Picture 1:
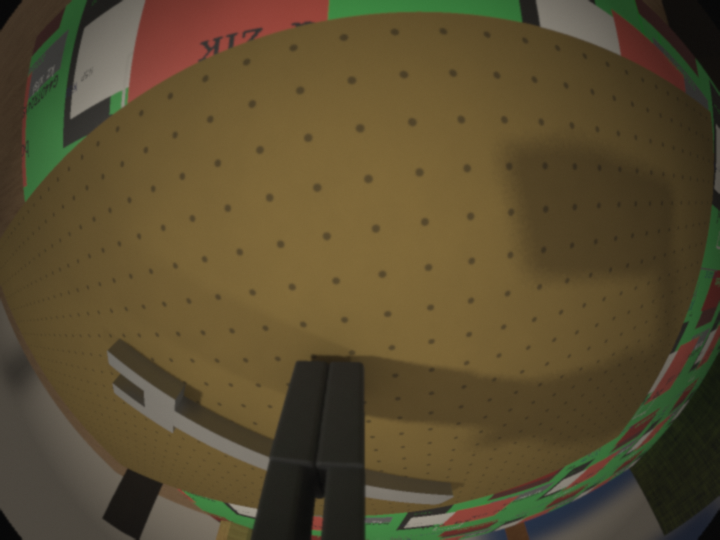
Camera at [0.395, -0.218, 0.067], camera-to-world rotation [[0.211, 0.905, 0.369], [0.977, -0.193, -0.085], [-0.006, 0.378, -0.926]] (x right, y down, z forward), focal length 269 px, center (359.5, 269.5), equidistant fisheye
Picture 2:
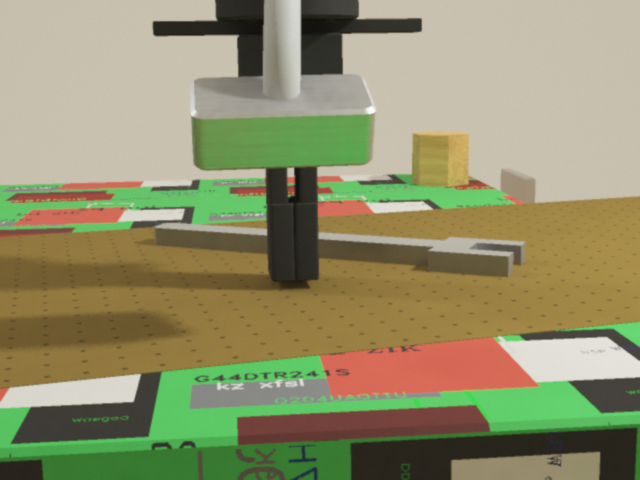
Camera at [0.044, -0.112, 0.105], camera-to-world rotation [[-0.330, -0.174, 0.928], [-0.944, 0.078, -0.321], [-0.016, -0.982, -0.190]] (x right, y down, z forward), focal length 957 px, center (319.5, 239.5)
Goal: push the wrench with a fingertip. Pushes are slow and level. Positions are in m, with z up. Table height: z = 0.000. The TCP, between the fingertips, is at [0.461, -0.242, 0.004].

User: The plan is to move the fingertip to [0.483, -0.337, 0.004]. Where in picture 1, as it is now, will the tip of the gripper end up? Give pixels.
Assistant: [173, 420]

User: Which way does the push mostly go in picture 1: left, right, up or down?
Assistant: left

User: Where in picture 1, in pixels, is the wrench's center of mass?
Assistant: [277, 458]

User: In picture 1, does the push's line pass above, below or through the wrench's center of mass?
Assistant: Above it

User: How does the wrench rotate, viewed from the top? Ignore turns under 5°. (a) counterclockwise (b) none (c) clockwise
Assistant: a

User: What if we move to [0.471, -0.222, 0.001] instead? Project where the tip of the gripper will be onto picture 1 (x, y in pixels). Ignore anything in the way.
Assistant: [395, 392]

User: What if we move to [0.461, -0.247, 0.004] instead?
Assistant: [318, 390]
